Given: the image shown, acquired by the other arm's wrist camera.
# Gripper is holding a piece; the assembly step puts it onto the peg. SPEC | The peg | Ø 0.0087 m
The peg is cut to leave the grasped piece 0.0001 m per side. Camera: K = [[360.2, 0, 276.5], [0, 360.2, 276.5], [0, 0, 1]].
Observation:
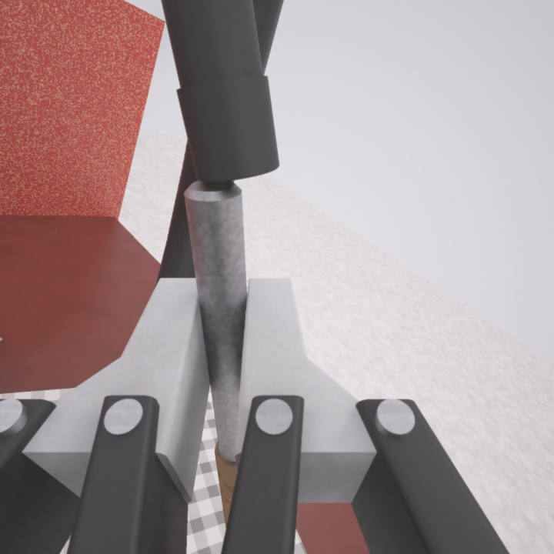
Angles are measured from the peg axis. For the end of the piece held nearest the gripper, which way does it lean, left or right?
left
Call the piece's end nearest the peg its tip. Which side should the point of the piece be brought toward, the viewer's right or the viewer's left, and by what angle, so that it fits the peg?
The viewer's left, 7.1°
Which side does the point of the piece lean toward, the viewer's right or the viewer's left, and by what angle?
The viewer's right, 7.1°
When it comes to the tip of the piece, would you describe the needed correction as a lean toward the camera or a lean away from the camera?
Away
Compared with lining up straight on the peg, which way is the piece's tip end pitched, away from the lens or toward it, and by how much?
Toward the lens, 7.0°
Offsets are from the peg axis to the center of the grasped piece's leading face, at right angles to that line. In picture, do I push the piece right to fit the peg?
No
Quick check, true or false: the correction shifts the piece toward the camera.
True
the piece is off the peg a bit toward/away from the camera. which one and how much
away, 1.5 mm
